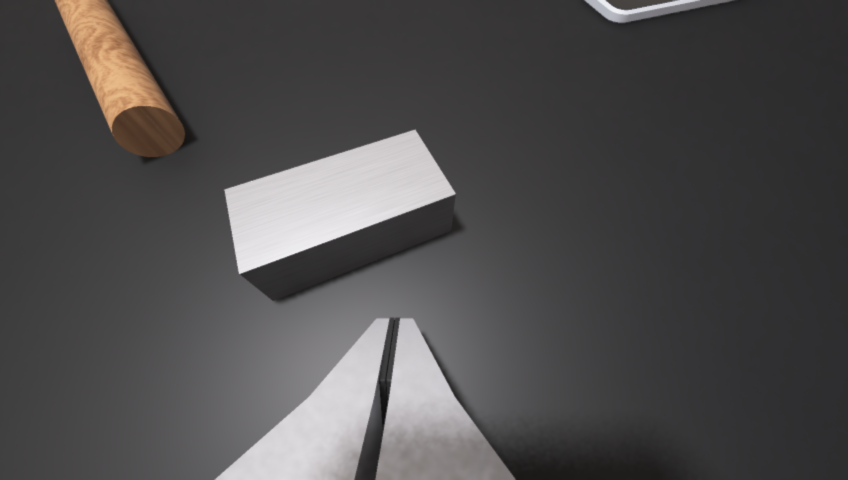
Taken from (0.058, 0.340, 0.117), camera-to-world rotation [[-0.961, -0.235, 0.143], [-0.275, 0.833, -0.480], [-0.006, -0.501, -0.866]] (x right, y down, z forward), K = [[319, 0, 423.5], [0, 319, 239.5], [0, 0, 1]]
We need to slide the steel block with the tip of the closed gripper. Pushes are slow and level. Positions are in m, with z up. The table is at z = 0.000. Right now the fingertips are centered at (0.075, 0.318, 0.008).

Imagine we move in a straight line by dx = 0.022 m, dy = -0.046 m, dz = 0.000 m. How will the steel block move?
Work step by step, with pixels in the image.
The push goes from (395, 337) to (381, 214).
In the image, it goes mostly up.
The center of mass is at (346, 211). Projected to the push's height, it's at (349, 218).
The push's line passes right of the center of mass.
Pushing up, right of the center of mass, turns it counterclockwise.
Answer: It slides, and turns counterclockwise by about 25° (seen from above).

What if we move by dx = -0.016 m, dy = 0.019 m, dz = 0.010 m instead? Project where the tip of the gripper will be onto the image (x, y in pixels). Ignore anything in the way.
(427, 414)

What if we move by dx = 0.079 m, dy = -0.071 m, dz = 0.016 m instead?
(271, 117)
